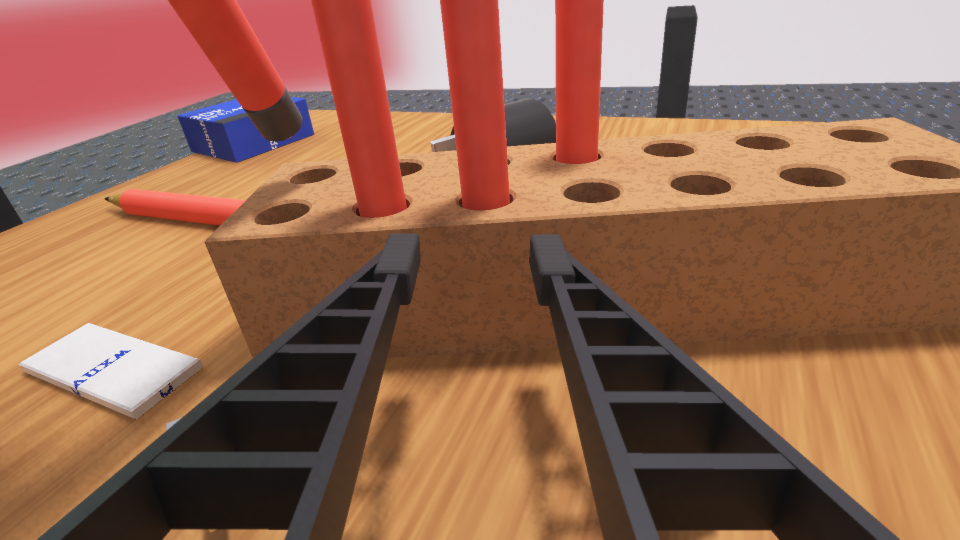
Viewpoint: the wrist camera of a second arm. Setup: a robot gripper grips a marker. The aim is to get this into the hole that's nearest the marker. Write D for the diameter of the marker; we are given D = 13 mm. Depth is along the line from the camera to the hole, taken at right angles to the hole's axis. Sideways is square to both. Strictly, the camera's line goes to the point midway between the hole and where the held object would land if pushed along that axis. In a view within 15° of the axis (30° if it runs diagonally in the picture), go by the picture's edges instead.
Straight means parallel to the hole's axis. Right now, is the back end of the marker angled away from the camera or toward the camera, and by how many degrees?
Toward the camera, 27 degrees

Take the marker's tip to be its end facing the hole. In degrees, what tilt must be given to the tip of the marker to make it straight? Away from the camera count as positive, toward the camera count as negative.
-27°

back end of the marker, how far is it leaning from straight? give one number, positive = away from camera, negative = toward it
-27°

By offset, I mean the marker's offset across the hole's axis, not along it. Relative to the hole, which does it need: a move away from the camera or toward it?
away

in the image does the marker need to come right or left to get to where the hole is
right

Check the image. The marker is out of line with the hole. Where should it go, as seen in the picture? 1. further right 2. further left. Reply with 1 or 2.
1

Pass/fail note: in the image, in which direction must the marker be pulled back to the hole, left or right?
Right

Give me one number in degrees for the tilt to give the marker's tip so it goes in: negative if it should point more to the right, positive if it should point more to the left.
+13°
